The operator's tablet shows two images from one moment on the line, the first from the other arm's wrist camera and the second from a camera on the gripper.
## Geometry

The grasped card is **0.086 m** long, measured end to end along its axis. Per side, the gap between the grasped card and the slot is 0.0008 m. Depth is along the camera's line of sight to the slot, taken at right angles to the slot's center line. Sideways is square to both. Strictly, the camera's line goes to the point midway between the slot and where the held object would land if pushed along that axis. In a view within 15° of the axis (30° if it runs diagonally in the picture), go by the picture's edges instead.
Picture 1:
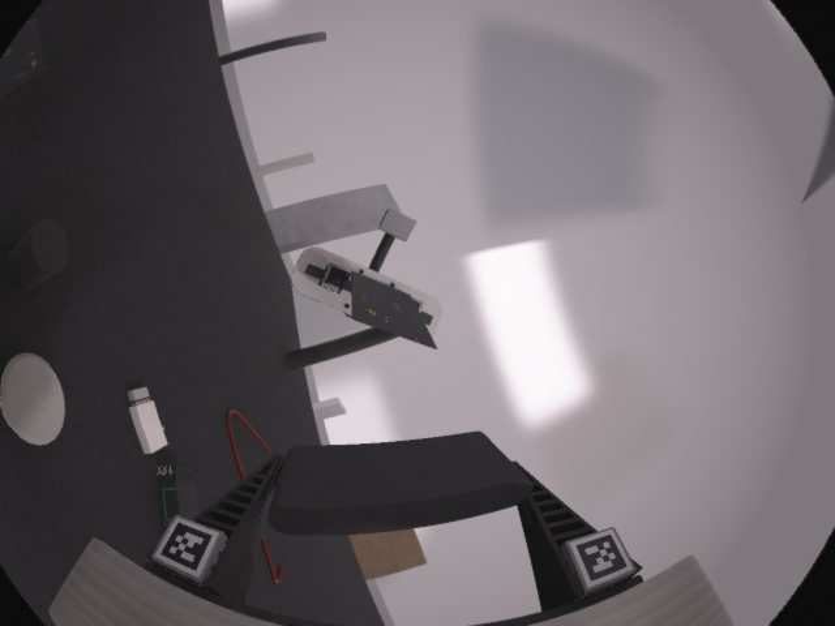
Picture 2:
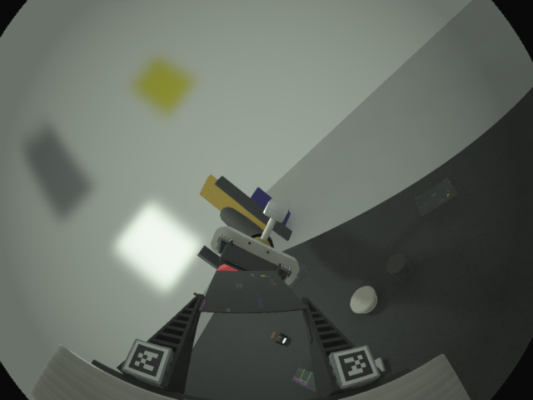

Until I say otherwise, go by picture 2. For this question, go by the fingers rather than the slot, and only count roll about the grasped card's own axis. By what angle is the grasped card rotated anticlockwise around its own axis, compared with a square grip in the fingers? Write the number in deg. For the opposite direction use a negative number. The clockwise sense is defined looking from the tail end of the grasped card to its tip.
1

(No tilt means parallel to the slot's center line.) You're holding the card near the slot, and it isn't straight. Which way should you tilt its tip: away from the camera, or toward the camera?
toward

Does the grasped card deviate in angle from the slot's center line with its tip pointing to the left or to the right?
left

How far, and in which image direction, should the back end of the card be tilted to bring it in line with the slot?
5° to the left

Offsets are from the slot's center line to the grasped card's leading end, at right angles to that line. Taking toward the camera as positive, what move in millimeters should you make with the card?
-38 mm

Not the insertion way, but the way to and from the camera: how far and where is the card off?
38 mm too close to the camera

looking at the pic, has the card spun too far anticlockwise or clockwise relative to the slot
anticlockwise

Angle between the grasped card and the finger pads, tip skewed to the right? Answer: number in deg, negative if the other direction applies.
-5
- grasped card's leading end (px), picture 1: (397, 335)
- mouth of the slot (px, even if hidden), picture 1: (399, 450)
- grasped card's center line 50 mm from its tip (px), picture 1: (386, 300)
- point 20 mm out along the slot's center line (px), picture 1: (392, 428)
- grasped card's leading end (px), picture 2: (245, 271)
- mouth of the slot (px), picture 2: (245, 270)
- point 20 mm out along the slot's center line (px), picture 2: (243, 279)
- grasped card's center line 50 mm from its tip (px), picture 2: (249, 289)
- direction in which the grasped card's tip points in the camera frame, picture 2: [-0.12, 0.13, 0.98]
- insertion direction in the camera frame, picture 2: [0.03, -0.20, 0.98]
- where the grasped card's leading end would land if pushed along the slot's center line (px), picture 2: (250, 244)
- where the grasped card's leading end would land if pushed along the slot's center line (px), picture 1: (423, 359)
